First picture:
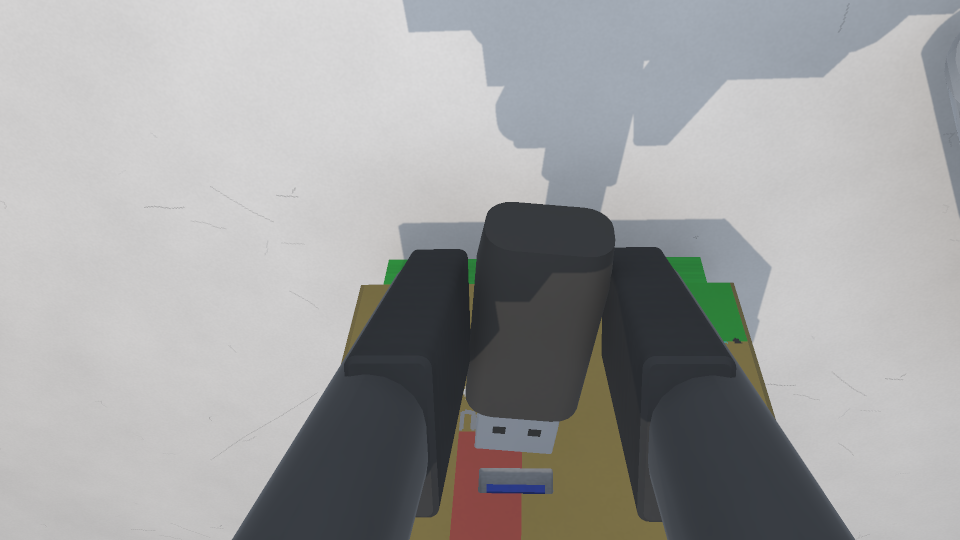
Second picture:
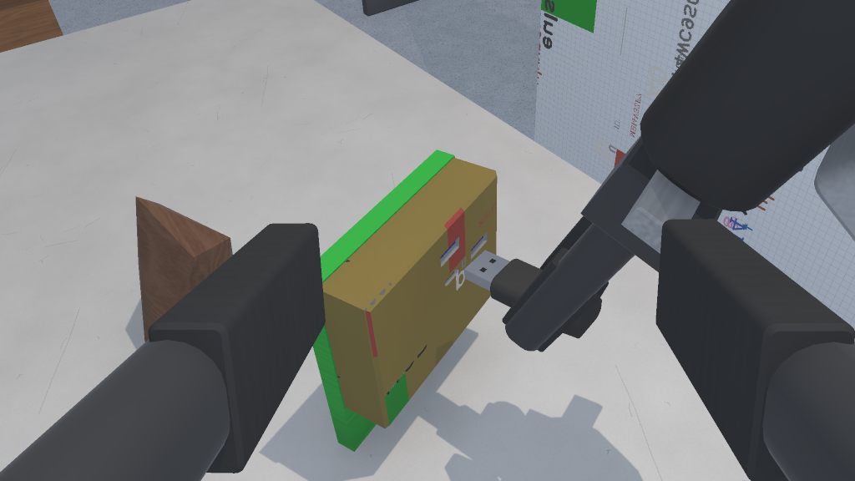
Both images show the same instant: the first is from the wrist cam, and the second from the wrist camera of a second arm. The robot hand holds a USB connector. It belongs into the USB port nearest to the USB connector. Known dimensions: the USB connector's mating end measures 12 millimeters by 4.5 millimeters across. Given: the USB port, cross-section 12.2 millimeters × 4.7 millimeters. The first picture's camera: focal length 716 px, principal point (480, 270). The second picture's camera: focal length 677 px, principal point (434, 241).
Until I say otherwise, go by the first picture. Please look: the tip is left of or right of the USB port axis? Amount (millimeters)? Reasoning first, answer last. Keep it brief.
Tip at (513, 439), USB port at (515, 480)
Gap along the axis ≈ 9.6 mm
Pushed straight in, it lands at (514, 473)
Its miss has a component of 0.5 px left
Scale that way ≈ 6.07 px/mm
Offset = 0.5 / 6.07 = 0.1 mm
=> left, 0.1 mm
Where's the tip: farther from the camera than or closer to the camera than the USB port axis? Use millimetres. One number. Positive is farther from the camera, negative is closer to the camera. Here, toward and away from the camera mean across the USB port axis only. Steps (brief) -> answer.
The first picture: tip at (513, 439), USB port at (515, 480)
The second picture: tip at (474, 263), USB port at (450, 251)
Let g be the gap along the axis, d the offset away from the first picture's camera, and s the offset to the right in the first picture
s ≈ -0.1 mm
In the first picture it looks 6.2 mm out along the axis: 0.52 g + 0.85 d = 6.2
In the second picture it looks 9.2 mm out along the axis: 0.91 g + 0.32 d - 0.26 s = 9.2
Solving: g = 9.6 mm, d = 1.4 mm
=> 1.4
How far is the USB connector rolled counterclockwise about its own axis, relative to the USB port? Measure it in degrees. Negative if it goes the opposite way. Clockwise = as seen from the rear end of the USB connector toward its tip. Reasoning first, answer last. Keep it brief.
Across its tip, its midline runs from (475, 436) to (551, 442)
Matched to the USB port, that would run from (475, 436) to (551, 442)
So it's rolled about 0°
=> 0
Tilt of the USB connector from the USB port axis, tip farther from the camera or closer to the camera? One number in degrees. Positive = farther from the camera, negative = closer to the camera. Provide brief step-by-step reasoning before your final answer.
Tip at (513, 439)
30 mm back along its center line: (535, 310)
If it were straight, that would be at (507, 303)
The difference has a component of 7.3 px closer to the camera
At about 5.53 px/mm, that's 7.3 / 5.53 = 1.3 mm
Its rear end leans asin(1.3 / 30) = 2° that way, so its tip points farther from the camera
=> 2
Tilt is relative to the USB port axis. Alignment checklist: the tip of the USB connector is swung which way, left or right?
left
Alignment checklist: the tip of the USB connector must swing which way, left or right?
right
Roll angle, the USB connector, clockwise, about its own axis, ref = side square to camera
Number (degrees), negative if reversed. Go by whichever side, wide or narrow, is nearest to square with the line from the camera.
-7
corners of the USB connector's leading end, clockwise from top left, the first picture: (475, 424), (551, 430), (551, 455), (474, 448)
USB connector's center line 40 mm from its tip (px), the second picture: (578, 313)
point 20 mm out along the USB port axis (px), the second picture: (501, 271)
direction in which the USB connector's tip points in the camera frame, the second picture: [-0.77, -0.36, 0.53]
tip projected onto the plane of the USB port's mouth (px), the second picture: (450, 254)
